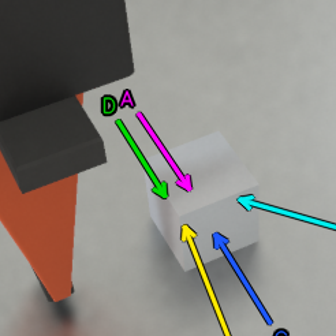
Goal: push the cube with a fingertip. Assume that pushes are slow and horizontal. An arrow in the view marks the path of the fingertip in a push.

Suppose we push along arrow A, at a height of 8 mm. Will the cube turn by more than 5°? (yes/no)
no
